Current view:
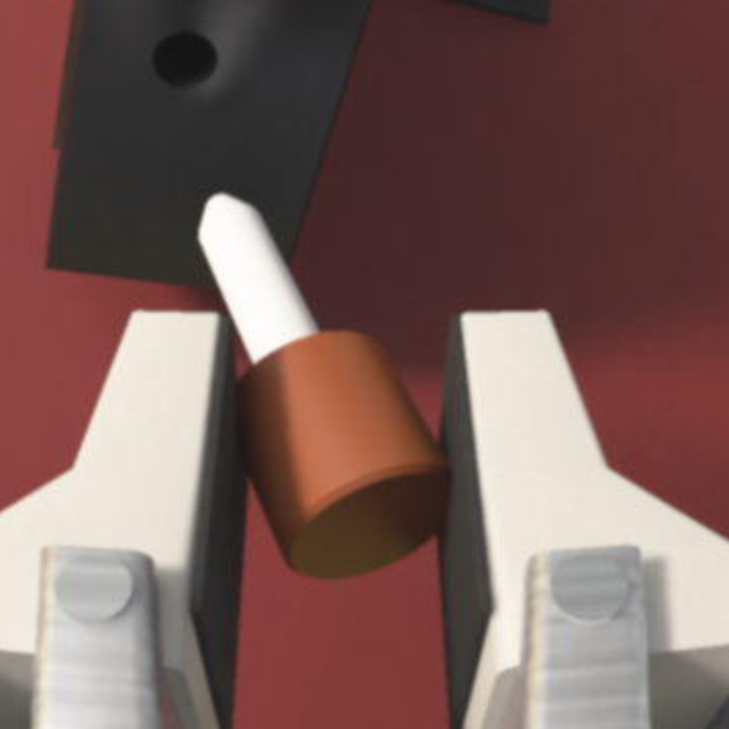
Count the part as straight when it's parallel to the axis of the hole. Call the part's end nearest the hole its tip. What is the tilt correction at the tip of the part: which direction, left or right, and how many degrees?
Right, 14.1°
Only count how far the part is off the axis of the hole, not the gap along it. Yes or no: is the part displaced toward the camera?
No
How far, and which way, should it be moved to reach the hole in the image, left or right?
3 mm left
